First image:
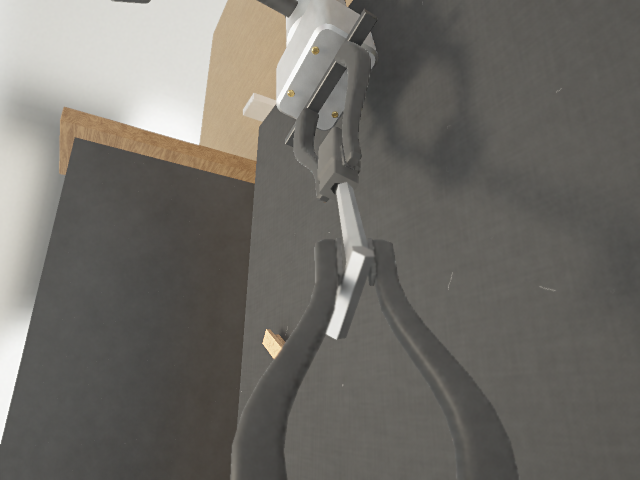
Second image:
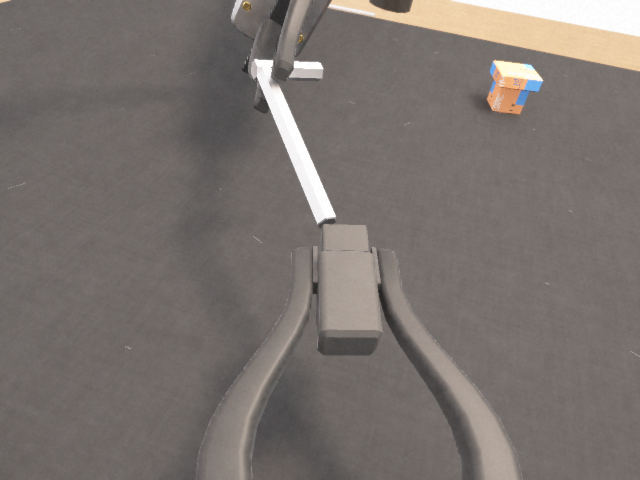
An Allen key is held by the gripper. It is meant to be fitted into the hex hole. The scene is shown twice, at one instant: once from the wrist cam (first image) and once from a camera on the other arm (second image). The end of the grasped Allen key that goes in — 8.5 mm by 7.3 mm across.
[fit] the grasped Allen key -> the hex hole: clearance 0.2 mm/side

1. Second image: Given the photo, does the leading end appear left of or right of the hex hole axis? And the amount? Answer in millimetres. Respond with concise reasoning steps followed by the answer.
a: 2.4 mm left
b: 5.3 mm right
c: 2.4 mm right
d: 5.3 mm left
Leading end at (327, 223), hex hole at (342, 237)
Gap along the axis ≈ 6.3 mm
Pushed straight in, it lands at (328, 236)
Its miss has a component of 14.4 px left
Scale that way ≈ 2.71 px/mm
Offset = 14.4 / 2.71 = 5.3 mm
Answer: d

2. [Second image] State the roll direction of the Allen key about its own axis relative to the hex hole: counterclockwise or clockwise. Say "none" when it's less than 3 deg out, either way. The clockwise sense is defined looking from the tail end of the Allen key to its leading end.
counterclockwise

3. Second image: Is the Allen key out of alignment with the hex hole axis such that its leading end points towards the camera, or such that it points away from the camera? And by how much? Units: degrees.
12 deg away

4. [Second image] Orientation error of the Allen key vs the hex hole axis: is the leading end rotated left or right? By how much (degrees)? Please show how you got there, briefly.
Leading end at (327, 223)
50 mm back along its center line: (285, 123)
If it were straight, that would be at (324, 134)
The difference has a component of 37.0 px left
At about 2.31 px/mm, that's 37.0 / 2.31 = 16.0 mm
Its tail end leans asin(16.0 / 50) = 19° that way, so its leading end points right
Answer: 19 deg right

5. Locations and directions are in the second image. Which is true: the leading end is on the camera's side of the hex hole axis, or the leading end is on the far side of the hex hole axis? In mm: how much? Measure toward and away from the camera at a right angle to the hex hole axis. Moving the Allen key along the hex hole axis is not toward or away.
0.6 mm to the camera's side

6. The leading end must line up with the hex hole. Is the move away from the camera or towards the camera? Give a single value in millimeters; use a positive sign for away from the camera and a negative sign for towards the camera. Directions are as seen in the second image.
+0.6

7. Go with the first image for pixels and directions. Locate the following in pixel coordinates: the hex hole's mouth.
(338, 188)

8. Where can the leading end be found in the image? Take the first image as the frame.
(344, 189)

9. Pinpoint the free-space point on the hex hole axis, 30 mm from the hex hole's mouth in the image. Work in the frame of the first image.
(338, 228)

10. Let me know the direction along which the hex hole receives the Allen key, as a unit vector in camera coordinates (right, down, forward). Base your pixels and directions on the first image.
[0.03, -0.71, 0.70]

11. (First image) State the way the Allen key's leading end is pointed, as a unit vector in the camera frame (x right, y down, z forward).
[-0.01, -0.40, 0.92]

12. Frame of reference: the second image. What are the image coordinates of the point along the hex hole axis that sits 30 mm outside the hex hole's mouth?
(339, 177)

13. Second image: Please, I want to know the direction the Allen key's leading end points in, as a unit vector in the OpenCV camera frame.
[0.35, 0.85, -0.39]

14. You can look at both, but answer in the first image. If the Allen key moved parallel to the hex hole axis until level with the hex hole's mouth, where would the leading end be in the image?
(344, 181)

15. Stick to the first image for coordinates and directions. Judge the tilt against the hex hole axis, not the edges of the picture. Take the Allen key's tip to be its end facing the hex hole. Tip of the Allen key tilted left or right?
Left

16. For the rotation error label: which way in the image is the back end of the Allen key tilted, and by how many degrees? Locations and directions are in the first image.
Right, 3°
